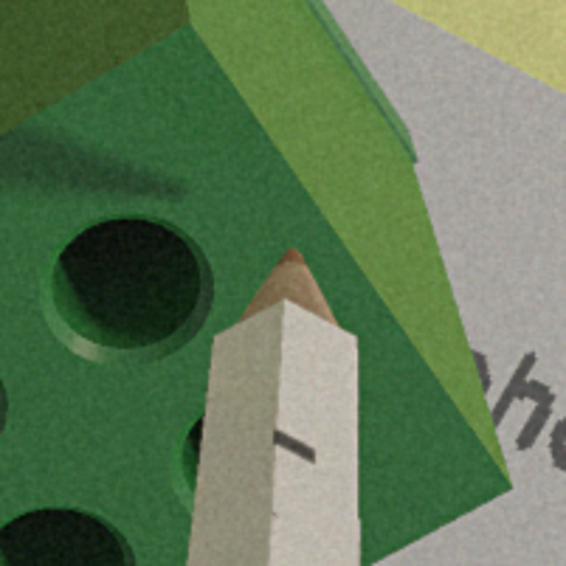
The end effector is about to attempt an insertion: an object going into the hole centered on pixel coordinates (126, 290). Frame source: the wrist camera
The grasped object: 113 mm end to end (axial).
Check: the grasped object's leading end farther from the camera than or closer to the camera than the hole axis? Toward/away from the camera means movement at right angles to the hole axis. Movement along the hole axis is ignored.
closer
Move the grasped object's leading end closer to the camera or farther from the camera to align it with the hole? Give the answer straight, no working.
farther
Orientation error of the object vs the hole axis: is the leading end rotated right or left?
right
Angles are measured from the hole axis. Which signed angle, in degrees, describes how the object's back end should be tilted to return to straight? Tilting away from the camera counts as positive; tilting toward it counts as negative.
+8°
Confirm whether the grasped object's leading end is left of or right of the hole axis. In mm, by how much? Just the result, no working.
right, 11 mm
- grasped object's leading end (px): (292,255)
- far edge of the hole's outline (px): (136,354)
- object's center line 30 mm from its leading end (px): (280,485)
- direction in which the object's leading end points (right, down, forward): [0.10, -0.26, 0.96]
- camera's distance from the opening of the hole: 17.1 cm
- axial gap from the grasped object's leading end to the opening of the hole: 6 mm
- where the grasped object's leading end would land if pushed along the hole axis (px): (282,206)
